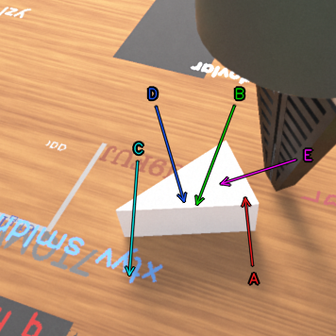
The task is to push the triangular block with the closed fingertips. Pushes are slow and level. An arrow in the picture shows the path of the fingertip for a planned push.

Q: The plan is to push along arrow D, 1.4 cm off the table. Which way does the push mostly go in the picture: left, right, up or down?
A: down

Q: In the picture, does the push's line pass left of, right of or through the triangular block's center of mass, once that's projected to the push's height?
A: Left of it

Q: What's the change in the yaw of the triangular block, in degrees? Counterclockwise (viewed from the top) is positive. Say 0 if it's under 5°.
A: 26
